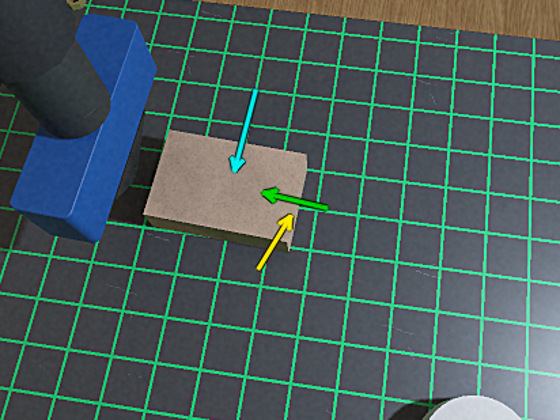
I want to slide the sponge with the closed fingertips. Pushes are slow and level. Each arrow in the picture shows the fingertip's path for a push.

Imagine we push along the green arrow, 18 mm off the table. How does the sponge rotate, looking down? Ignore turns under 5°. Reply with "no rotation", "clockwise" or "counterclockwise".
no rotation
